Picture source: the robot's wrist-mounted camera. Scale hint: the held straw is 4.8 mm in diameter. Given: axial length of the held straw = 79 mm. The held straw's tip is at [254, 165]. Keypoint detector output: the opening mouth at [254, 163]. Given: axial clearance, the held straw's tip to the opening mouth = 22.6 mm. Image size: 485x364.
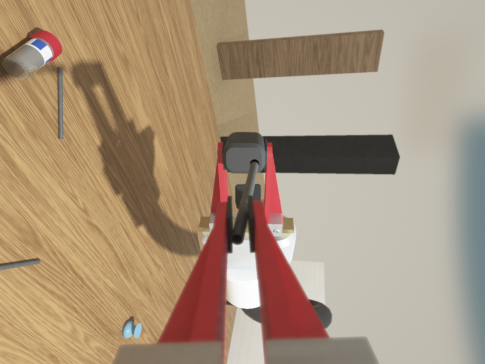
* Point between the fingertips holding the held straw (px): [240, 211]
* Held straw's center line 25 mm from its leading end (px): [250, 181]
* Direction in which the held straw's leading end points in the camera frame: [0.11, -0.38, 0.92]
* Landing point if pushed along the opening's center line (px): [254, 154]
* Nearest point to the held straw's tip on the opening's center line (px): [254, 175]
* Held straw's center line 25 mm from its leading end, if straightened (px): [254, 181]

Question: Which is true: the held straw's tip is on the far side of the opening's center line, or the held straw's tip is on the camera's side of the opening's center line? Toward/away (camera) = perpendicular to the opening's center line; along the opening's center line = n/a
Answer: Camera's side

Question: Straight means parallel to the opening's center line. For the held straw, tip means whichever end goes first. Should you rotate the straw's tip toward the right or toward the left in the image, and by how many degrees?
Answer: Toward the left, 4°

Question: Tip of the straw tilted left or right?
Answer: Right
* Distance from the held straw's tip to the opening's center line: 7 mm
